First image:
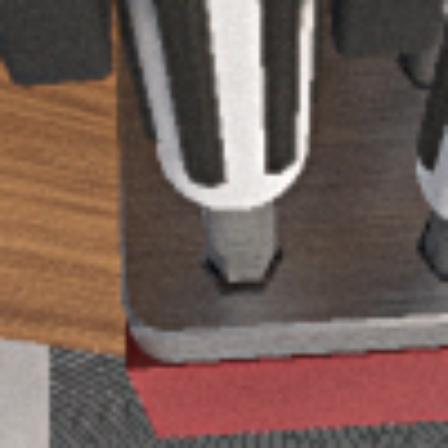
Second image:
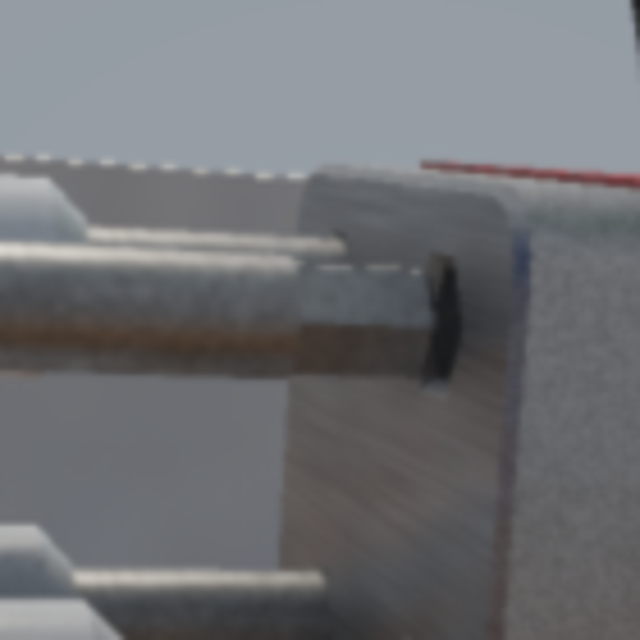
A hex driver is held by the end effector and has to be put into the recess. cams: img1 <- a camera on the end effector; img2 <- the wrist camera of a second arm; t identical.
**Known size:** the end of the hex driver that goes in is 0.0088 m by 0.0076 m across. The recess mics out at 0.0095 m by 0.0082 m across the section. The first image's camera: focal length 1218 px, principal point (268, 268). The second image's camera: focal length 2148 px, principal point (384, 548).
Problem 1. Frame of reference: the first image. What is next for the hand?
It's lined up and straight, so push it straight in.
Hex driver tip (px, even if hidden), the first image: (242, 255)
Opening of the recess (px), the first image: (241, 258)
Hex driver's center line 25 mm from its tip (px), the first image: (235, 178)
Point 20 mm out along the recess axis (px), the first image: (235, 199)
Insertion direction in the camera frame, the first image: [0.01, 0.34, 0.94]
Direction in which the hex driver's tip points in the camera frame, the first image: [0.01, 0.34, 0.94]
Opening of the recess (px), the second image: (437, 325)
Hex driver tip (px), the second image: (421, 323)
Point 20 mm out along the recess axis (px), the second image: (163, 313)
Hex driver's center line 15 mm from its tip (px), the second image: (217, 315)
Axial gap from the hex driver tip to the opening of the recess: 1.2 mm
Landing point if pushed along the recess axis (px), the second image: (436, 324)
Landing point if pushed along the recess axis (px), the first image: (242, 258)
